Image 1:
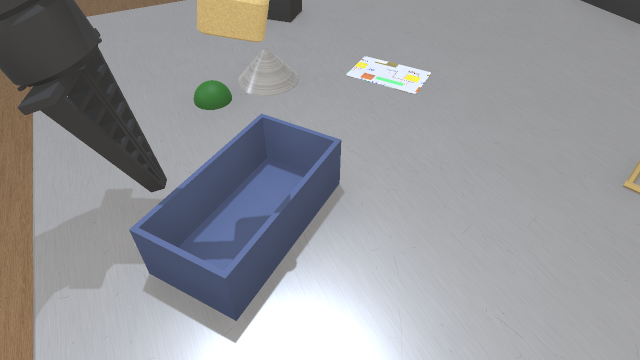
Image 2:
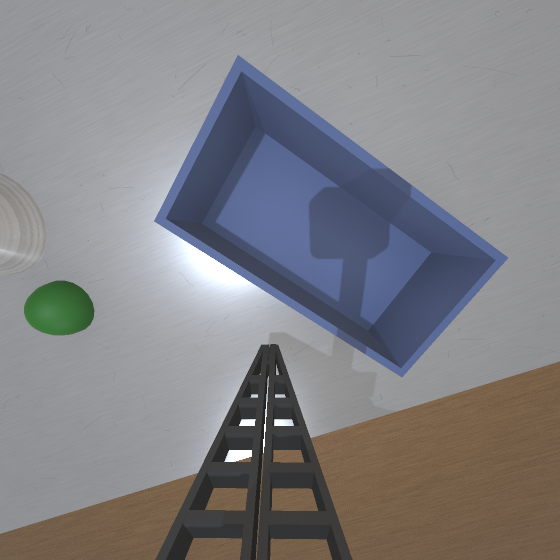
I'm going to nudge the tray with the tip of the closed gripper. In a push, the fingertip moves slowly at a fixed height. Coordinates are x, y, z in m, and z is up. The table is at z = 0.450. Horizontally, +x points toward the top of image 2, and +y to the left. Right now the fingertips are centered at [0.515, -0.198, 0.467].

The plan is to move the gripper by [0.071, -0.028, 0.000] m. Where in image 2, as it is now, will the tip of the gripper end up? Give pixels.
[315, 242]

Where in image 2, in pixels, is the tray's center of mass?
[321, 238]

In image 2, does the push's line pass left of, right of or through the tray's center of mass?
Through it

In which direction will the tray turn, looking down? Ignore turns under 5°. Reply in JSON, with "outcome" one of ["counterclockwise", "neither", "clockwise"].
{"outcome": "neither"}

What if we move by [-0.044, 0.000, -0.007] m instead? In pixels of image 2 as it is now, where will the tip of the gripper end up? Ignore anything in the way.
[271, 399]

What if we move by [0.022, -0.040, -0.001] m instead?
[331, 320]

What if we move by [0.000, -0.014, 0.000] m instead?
[291, 350]
